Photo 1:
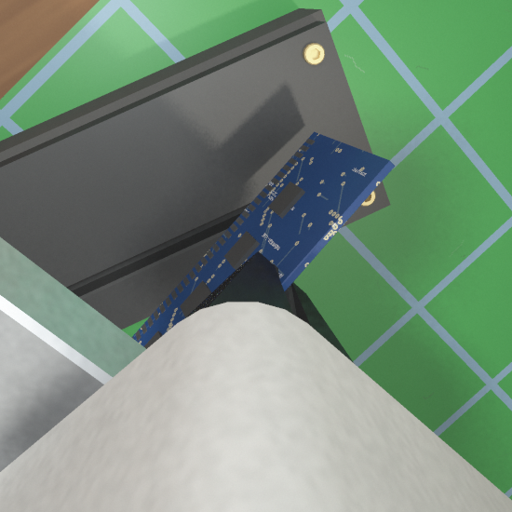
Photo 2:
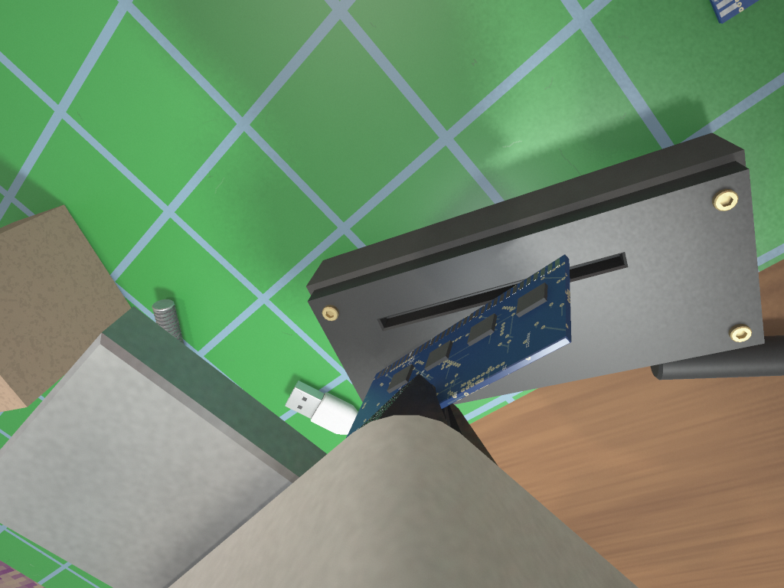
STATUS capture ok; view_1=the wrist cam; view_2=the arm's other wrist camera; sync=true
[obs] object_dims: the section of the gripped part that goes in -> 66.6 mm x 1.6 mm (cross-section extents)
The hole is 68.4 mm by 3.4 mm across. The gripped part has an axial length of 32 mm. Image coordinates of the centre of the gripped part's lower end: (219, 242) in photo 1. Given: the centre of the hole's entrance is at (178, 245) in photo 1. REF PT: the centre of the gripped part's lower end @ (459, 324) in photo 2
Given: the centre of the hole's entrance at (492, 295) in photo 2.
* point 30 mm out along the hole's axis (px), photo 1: (192, 305)
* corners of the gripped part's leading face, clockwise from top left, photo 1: (310, 135), (314, 140), (127, 350), (122, 346)
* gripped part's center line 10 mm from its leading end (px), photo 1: (232, 258)
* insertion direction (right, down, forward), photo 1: [-0.16, -0.26, 0.95]
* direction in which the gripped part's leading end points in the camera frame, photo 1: [-0.28, -0.20, 0.94]
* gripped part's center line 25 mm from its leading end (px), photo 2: (440, 386)
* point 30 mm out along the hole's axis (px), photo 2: (494, 360)
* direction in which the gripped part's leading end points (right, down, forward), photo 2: [0.28, -0.52, 0.81]
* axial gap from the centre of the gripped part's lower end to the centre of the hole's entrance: 9.7 mm
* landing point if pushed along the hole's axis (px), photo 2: (460, 305)
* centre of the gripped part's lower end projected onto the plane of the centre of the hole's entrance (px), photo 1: (213, 226)

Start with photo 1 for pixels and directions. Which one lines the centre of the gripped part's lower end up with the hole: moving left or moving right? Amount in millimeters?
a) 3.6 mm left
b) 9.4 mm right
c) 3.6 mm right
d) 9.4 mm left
d

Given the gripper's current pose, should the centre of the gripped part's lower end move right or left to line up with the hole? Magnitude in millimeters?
left, 9.4 mm

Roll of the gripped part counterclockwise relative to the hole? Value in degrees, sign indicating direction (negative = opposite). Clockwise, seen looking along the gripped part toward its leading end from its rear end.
23

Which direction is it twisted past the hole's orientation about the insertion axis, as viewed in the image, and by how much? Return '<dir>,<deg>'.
counterclockwise,23

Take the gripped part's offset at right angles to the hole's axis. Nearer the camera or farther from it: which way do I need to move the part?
Farther from it.

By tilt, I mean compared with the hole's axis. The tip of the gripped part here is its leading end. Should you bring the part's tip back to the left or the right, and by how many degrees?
The right, 7°

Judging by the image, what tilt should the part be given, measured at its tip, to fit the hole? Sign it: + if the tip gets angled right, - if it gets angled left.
7°
